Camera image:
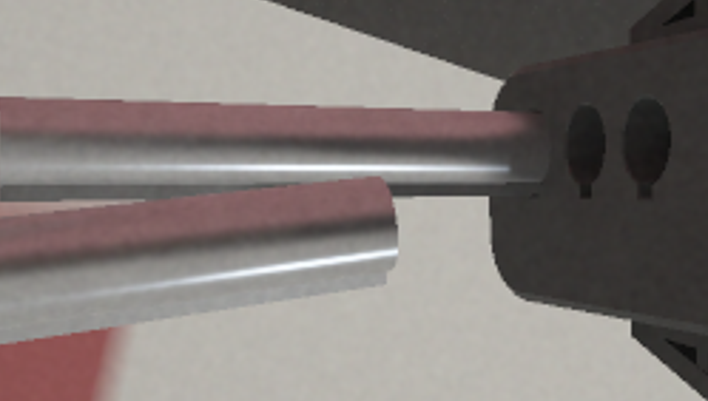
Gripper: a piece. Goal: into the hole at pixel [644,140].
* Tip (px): (383, 223)
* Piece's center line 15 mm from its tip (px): (204, 246)
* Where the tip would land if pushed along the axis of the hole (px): (644, 217)
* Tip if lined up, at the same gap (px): (382, 136)

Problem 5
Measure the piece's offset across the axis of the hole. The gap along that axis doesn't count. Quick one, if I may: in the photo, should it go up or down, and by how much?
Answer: Up, 7.6 mm

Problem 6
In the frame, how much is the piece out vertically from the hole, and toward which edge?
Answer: 7.6 mm, toward the bottom edge

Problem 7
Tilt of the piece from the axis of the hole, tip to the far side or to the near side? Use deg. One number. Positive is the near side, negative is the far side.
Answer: 3

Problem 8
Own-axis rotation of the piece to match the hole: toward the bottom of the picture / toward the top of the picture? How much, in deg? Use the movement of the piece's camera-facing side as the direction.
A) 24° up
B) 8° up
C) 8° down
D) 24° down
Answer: A

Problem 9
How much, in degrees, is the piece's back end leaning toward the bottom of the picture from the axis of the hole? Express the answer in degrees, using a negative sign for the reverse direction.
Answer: 6

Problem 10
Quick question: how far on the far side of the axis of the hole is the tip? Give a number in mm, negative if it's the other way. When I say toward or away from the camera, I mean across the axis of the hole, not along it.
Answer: 0.1
